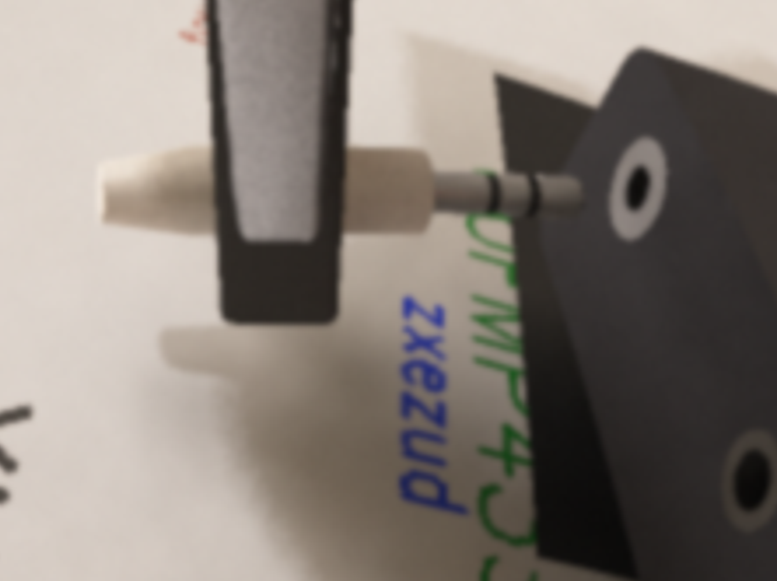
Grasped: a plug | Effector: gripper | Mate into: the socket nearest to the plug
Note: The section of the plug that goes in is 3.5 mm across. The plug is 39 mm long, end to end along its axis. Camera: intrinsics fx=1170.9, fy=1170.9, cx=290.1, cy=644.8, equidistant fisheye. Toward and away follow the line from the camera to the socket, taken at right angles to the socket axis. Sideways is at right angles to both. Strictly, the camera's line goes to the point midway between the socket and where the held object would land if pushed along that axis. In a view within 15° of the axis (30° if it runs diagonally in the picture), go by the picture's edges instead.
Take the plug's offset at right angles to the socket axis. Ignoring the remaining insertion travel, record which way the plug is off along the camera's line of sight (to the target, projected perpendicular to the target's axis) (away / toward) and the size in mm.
Away, 1.2 mm

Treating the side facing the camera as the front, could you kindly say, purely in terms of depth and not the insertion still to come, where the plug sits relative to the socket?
Behind it

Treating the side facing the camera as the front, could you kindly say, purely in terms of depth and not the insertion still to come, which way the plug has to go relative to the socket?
Toward the front

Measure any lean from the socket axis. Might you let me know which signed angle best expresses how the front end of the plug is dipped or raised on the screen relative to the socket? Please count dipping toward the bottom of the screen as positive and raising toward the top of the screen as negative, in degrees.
-9°

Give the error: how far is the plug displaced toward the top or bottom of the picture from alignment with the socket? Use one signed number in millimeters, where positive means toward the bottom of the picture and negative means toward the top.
+2.1 mm

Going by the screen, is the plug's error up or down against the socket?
The error is down on the screen.
